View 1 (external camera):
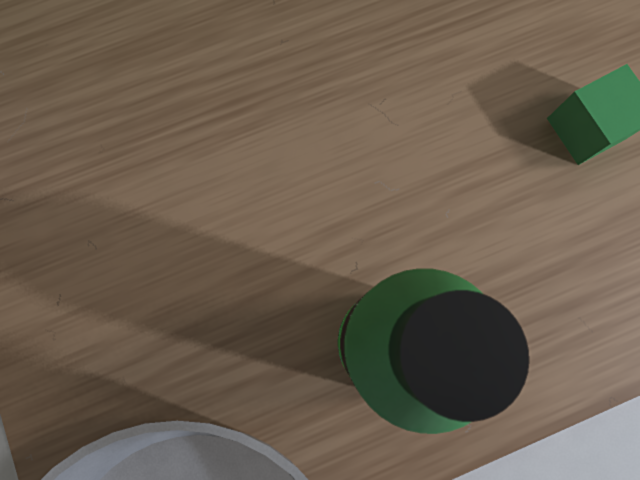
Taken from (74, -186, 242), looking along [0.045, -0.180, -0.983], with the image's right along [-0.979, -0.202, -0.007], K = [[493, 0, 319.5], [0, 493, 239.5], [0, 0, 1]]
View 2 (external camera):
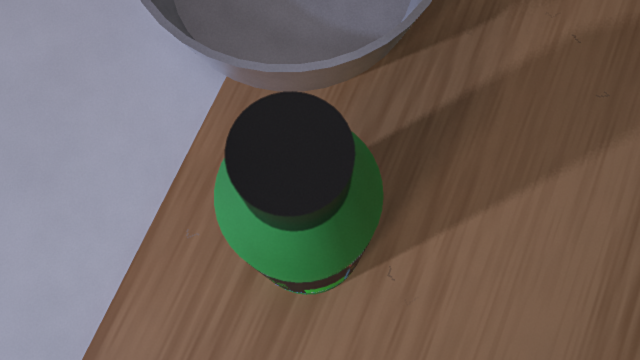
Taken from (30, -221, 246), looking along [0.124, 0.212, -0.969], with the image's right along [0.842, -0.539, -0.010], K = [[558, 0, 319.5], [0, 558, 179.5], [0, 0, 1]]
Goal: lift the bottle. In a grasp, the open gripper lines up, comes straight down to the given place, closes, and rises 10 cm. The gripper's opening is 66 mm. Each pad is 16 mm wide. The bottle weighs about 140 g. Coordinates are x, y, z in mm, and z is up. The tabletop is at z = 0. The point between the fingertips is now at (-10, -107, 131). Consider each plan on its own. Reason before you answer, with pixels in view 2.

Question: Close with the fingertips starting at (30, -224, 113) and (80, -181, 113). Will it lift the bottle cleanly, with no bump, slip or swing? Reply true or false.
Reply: Open fingertips: (332, 331) and (404, 76)
Their height above the table: 113 mm
Way in: clear.
The fingers overlap it by 19 mm from their tips.
They meet a corner or a slope.
That's too steep for friction to hold.
Answer: false

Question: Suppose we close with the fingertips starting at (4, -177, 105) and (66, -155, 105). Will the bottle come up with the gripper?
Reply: Open fingertips: (147, 228) and (305, 41)
Their height above the table: 105 mm
Way in: clear.
The fingers overlap it by 3 mm from their tips.
They meet a corner or a slope.
That's too steep for friction to hold.
Answer: No

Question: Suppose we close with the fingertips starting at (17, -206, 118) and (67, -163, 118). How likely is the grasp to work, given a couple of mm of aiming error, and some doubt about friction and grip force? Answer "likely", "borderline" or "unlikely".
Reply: Open fingertips: (237, 295) and (321, 38)
Their height above the table: 118 mm
Way in: clear.
The fingers overlap it by 13 mm from their tips.
Width at the pads: 27 mm
Once gripped, the pads press on it head-on.
Weight: about 140 g
Center of mass: (303, 216), 3 mm horizontally from the middle of where it's gripped
The pads can hold that.
Answer: likely
